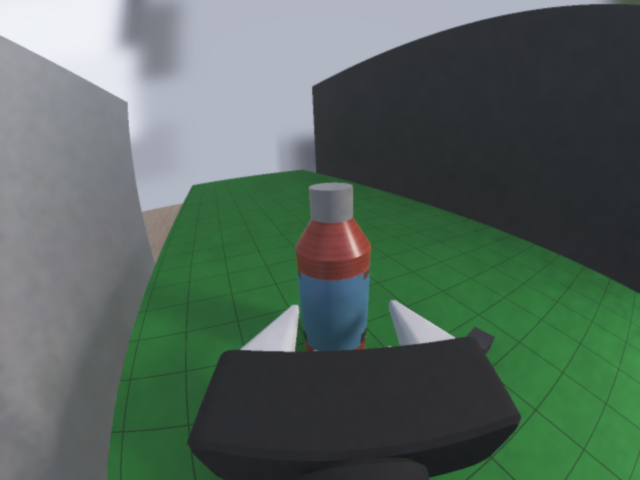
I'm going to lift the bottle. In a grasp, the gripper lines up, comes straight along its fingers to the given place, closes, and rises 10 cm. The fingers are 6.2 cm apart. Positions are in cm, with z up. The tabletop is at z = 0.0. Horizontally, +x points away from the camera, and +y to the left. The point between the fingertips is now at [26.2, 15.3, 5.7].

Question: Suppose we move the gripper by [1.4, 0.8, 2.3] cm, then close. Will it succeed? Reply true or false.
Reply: true

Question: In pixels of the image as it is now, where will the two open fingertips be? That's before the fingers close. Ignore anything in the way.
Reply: [286, 269] and [376, 266]

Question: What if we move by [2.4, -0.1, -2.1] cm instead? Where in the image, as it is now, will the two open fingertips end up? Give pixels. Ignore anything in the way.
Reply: [304, 311] and [381, 308]

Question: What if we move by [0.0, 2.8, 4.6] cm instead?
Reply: [247, 249] and [349, 245]
